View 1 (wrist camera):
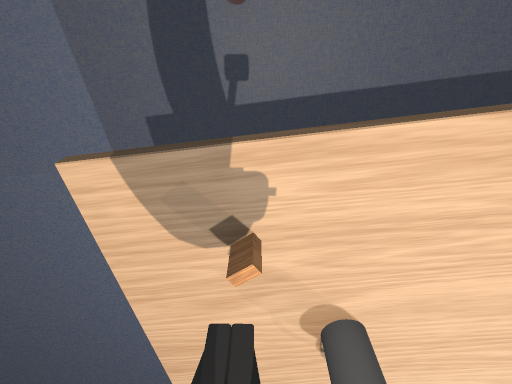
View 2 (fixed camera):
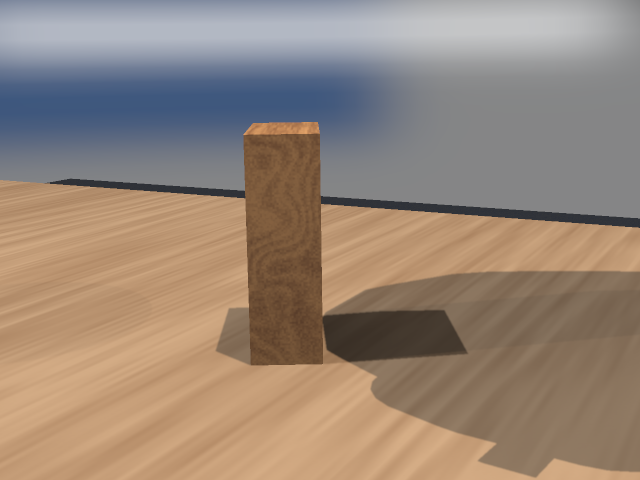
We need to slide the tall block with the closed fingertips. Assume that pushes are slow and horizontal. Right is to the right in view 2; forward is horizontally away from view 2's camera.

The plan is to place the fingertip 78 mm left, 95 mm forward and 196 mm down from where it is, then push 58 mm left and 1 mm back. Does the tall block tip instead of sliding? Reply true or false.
true
